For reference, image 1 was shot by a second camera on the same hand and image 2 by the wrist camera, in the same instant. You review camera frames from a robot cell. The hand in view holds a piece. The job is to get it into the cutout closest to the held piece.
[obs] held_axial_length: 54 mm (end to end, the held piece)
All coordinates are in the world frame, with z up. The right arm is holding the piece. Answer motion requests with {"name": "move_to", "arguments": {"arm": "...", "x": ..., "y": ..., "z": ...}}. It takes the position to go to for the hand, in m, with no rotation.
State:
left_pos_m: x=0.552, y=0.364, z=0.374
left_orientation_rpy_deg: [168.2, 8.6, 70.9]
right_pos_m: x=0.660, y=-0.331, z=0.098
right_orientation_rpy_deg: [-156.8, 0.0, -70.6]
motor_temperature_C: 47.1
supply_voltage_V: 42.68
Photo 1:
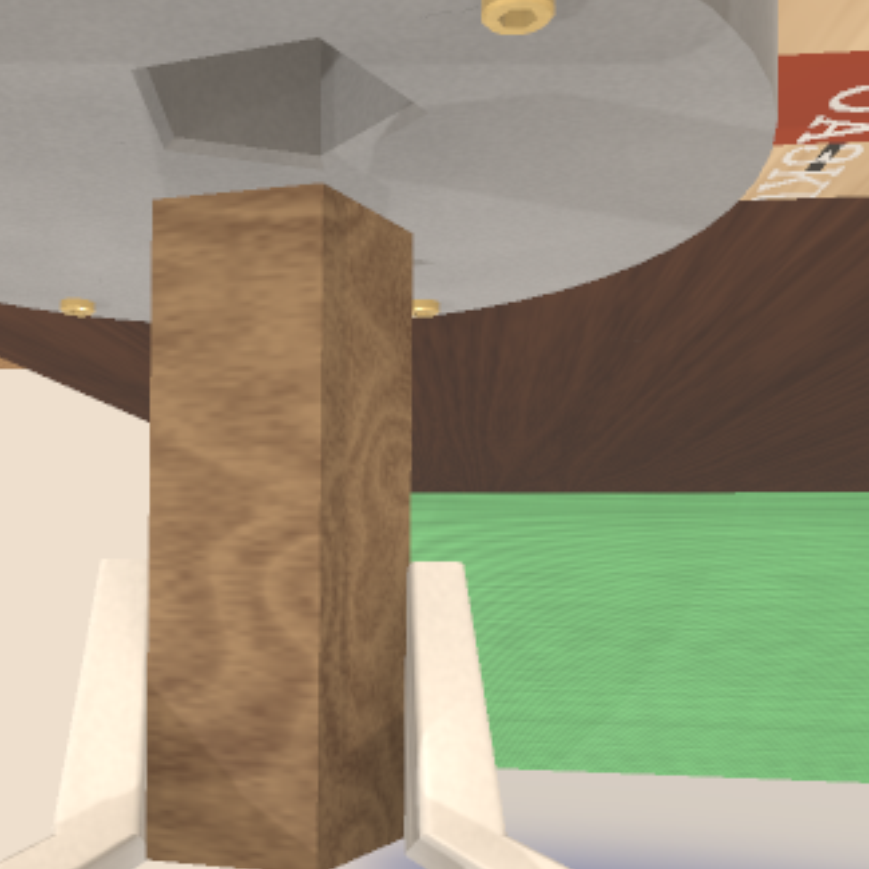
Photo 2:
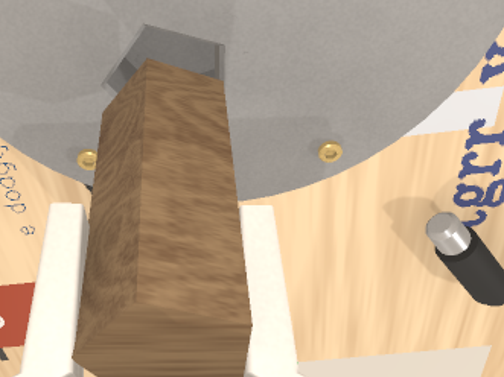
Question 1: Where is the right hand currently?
x=0.660, y=-0.331, z=0.098
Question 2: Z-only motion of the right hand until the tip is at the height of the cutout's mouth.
{"name": "move_to", "arguments": {"arm": "right", "x": 0.660, "y": -0.331, "z": 0.088}}
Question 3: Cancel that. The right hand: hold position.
{"name": "move_to", "arguments": {"arm": "right", "x": 0.660, "y": -0.331, "z": 0.098}}
